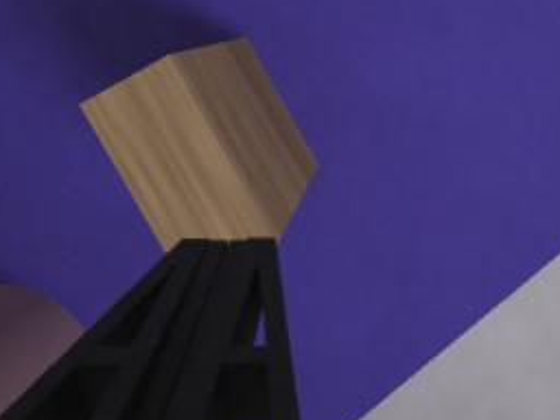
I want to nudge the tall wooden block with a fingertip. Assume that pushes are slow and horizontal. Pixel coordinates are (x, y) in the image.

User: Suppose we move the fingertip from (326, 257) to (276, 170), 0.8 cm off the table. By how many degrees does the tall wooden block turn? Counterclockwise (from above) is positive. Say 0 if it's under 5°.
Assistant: 0
